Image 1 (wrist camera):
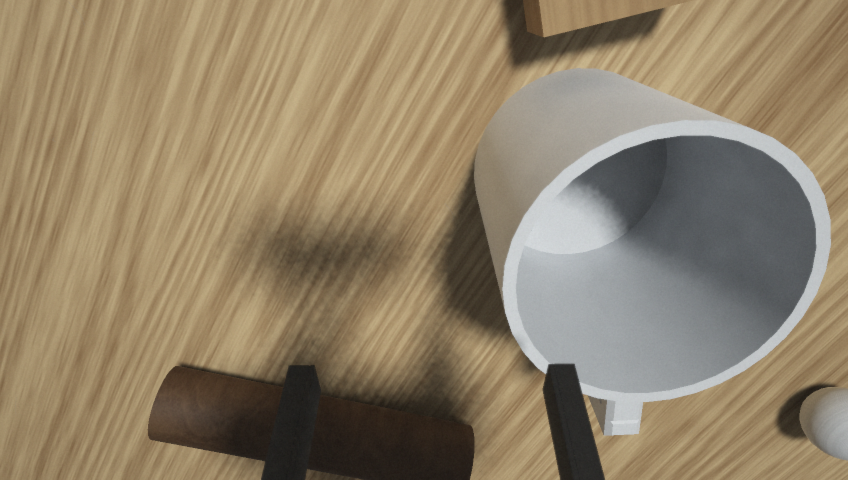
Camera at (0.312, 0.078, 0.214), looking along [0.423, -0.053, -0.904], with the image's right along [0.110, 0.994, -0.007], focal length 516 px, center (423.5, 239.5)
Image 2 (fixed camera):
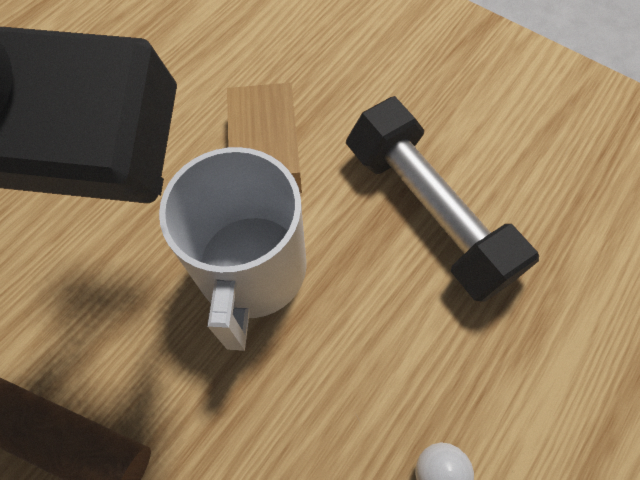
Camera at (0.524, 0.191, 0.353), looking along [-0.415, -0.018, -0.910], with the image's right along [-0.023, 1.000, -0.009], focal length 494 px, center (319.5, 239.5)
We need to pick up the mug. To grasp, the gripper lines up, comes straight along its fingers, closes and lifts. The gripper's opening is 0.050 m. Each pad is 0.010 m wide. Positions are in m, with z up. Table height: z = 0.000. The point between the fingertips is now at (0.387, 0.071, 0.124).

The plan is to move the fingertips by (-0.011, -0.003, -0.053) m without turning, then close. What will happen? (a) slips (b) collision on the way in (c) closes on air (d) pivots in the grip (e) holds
b

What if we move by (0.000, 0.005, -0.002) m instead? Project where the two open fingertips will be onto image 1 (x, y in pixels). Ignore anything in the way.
(342, 369) and (565, 368)

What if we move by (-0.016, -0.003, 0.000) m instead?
(288, 319) and (528, 317)

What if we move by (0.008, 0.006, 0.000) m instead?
(350, 402) and (571, 401)

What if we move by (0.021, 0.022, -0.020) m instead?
(426, 381) and (611, 380)
